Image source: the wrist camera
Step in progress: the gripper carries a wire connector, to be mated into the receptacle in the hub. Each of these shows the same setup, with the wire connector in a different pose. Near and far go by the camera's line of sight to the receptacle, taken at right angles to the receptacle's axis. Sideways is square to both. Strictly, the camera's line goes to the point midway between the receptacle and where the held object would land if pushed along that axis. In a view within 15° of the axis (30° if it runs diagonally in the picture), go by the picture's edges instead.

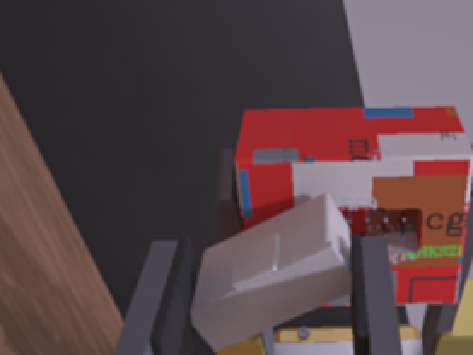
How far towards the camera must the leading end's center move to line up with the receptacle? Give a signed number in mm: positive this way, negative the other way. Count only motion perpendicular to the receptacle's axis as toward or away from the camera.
1.1
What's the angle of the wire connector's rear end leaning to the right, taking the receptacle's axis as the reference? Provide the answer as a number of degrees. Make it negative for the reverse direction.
0
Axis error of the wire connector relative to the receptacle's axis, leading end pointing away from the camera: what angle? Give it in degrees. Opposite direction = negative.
0
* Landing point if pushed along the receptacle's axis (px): (276, 235)
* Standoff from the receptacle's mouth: 2.1 mm

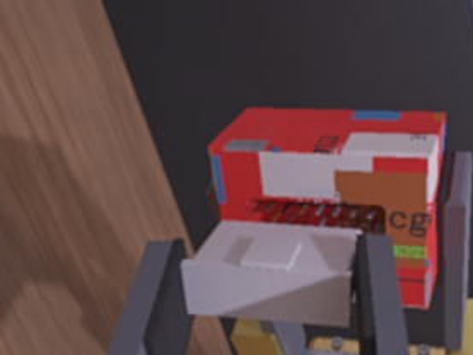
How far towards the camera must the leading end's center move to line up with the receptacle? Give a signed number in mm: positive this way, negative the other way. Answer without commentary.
3.1
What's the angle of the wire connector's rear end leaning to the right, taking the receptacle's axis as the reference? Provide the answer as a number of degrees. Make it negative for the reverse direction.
2
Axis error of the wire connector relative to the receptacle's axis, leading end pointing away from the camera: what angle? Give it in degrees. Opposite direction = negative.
5
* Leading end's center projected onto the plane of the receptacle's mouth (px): (301, 229)
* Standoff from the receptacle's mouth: 8.9 mm

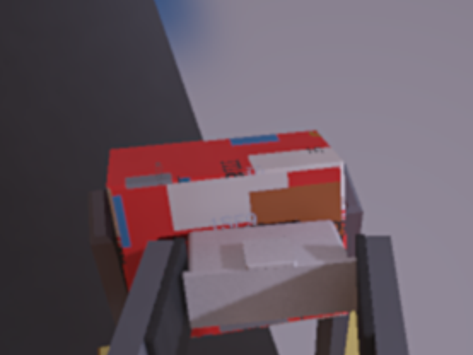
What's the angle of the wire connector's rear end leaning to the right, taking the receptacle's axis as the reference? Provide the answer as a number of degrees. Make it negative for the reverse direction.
-4
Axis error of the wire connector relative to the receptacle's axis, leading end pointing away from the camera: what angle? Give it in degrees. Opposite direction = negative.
1
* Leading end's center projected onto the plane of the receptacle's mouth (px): (262, 244)
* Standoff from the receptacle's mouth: 2.0 mm

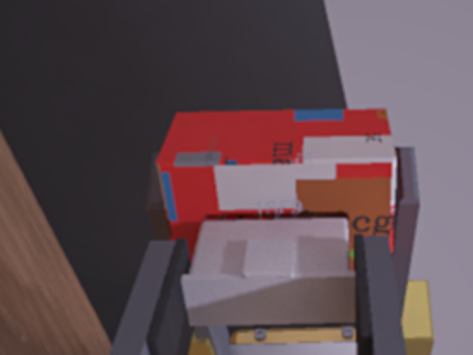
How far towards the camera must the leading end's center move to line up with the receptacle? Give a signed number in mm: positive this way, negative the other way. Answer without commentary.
0.0
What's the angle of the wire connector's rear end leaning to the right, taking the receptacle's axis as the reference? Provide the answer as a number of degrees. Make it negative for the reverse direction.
0
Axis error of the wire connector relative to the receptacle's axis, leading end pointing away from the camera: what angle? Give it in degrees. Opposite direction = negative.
0
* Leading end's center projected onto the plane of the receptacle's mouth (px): (276, 235)
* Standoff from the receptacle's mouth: 2.2 mm

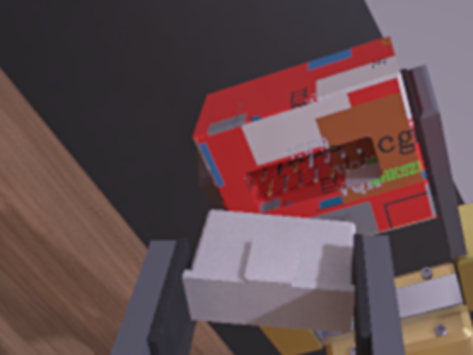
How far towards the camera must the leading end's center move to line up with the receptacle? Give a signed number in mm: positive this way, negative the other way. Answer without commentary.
3.7
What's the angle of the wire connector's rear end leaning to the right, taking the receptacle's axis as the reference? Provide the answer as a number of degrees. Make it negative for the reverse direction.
-4
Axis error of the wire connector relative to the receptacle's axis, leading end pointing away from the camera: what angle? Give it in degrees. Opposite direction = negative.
-6
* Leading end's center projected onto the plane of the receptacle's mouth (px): (285, 187)
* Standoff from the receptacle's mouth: 23.6 mm

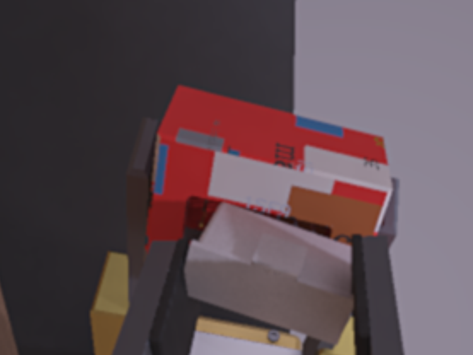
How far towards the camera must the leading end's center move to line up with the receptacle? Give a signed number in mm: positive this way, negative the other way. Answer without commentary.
0.9
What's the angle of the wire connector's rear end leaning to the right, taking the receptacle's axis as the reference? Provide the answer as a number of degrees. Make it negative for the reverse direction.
-7
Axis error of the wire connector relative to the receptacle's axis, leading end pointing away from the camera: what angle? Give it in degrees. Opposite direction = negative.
5
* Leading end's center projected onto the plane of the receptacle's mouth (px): (284, 239)
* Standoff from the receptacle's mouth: 2.5 mm
